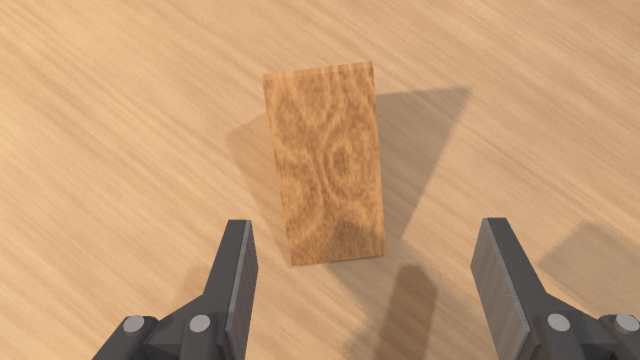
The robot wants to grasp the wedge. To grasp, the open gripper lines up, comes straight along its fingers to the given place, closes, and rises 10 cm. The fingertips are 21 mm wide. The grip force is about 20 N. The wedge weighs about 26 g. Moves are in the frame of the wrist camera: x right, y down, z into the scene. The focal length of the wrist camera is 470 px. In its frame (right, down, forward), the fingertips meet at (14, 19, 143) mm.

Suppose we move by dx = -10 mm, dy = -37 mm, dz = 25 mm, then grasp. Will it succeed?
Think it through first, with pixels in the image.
Open fingertips: (236, 133) and (423, 130)
Their height above the table: 14 mm
Way in: clear.
The fingers overlap it by 17 mm from their tips.
Width at the pads: 37 mm
Once gripped, the pads press on it head-on.
Weight: about 26 g
Center of mass: (325, 150)
The pads can hold that.
Answer: Yes.

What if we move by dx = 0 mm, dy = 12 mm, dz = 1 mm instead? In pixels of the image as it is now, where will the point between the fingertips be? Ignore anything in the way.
(364, 283)

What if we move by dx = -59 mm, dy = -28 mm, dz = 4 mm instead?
(174, 151)
